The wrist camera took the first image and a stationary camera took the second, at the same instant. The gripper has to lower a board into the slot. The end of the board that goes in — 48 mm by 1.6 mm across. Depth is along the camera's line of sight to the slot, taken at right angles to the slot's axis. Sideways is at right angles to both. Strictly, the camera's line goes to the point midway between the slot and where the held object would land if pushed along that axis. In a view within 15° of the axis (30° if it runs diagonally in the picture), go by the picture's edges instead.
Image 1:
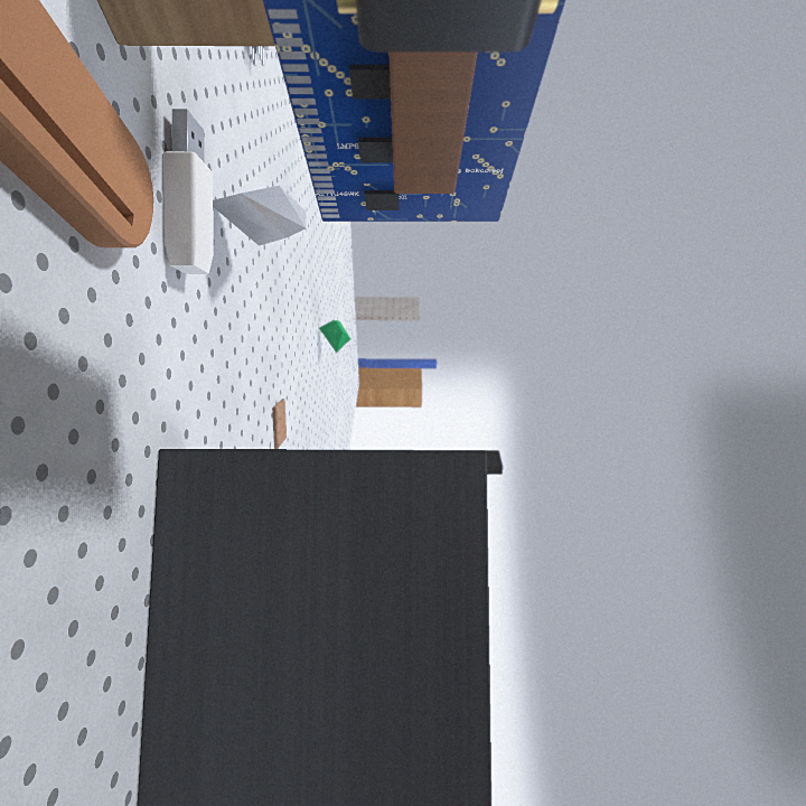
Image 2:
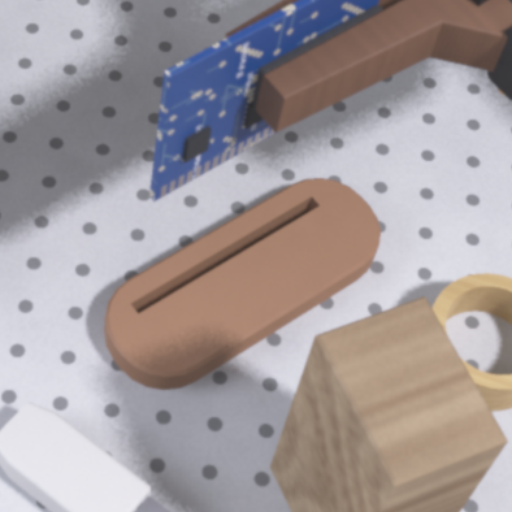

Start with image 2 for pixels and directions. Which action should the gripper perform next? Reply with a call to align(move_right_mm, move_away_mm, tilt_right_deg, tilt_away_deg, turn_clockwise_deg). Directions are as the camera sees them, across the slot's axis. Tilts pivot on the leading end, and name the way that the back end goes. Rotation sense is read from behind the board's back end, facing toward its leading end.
align(-0.4, -0.4, 0, 0, 0)
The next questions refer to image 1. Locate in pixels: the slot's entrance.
(59, 136)
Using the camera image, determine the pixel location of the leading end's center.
(300, 135)
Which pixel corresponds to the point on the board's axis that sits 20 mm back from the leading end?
(416, 135)
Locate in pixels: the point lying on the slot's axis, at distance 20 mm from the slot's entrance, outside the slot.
(175, 137)
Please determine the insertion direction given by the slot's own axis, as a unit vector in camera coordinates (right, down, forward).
[-1.00, 0.00, 0.00]
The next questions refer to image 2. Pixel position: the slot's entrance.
(227, 253)
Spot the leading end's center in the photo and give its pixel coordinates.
(253, 142)
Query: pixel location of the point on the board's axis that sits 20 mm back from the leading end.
(267, 78)
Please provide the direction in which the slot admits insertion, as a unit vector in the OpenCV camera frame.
[-0.08, 0.51, 0.86]
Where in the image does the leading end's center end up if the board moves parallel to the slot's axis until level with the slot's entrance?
(229, 252)
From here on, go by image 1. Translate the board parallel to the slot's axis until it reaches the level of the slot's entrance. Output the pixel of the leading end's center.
(57, 133)
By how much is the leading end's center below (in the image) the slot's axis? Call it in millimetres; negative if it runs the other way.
-0.4
